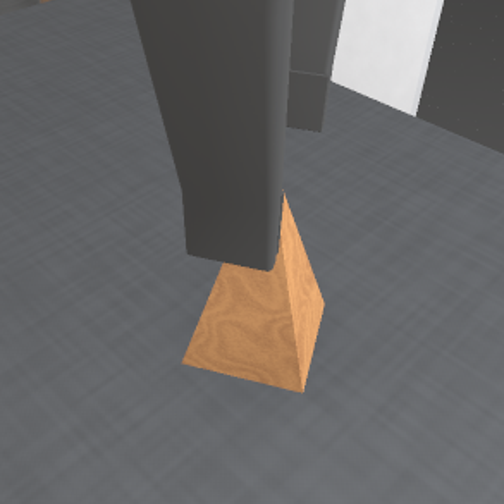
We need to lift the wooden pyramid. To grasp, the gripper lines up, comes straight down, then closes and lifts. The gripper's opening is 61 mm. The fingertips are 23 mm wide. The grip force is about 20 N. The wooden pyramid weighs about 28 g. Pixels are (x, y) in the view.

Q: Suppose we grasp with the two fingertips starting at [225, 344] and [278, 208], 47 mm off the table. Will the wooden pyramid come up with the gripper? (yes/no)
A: yes
